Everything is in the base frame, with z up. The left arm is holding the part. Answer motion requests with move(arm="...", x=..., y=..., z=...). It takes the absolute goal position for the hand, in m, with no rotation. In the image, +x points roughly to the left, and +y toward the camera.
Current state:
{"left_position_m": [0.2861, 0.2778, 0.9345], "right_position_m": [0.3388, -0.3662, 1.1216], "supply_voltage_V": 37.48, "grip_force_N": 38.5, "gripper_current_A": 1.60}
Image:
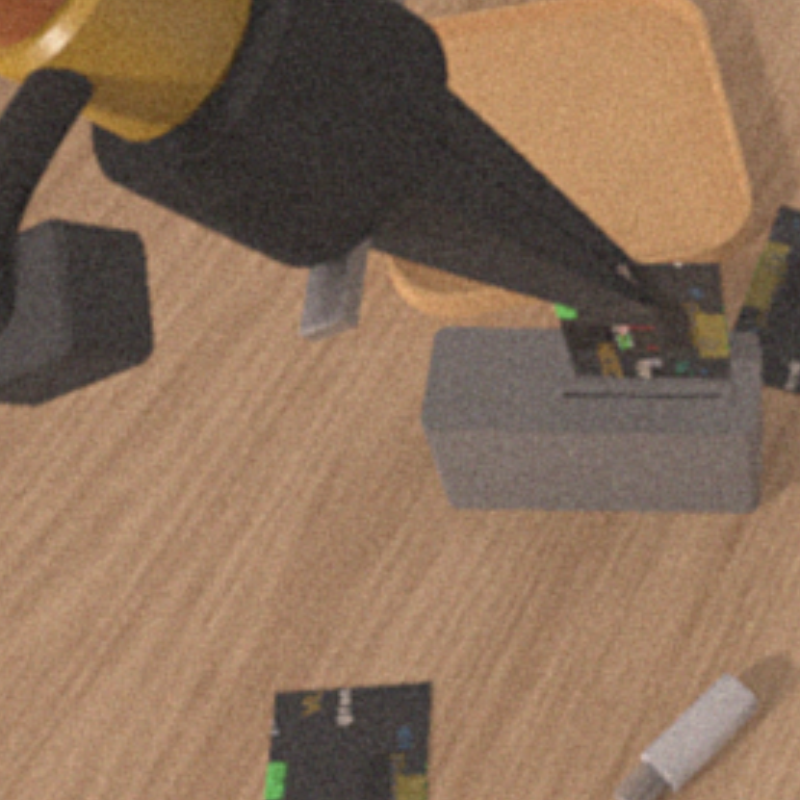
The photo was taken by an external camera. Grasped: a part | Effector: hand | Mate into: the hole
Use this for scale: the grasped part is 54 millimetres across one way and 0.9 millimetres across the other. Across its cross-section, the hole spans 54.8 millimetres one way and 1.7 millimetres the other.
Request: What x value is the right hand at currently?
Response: 0.3388 m
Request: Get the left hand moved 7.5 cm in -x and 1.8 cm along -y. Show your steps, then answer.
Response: Now at [0.2861, 0.2778, 0.9345]
Move by [-0.0750, -0.0180, 0.0000]
x: 0.2861 - 0.0750 = 0.2111
y: 0.2778 - 0.0180 = 0.2598
z: 0.9345 + 0.0000 = 0.9345
Answer: move(arm="left", x=0.2111, y=0.2598, z=0.9345)
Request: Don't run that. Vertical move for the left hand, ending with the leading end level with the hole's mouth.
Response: move(arm="left", x=0.2861, y=0.2778, z=0.9236)
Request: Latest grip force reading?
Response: 38.5 N
